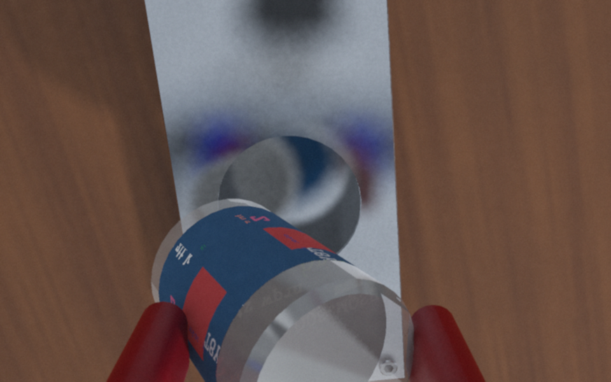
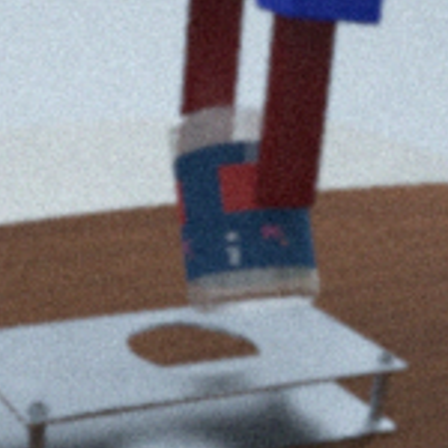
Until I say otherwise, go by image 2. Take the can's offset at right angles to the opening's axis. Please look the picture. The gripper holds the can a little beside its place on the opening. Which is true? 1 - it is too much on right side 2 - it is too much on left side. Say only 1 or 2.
1
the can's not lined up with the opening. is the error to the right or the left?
to the right
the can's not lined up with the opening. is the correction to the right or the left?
to the left
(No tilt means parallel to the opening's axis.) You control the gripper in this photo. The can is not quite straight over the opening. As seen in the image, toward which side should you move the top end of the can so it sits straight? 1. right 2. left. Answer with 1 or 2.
1
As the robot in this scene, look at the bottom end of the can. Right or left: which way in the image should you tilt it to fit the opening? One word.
left
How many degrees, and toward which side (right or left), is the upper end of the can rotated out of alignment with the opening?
13° to the left
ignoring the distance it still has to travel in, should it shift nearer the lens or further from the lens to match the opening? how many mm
further from the lens, 11 mm
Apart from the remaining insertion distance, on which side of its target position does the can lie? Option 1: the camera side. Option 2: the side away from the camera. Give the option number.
1
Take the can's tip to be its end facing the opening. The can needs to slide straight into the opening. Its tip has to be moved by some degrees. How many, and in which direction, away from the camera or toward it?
25 degrees, away from the camera.
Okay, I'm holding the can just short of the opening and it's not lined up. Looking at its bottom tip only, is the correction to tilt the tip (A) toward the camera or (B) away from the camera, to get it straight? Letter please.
B
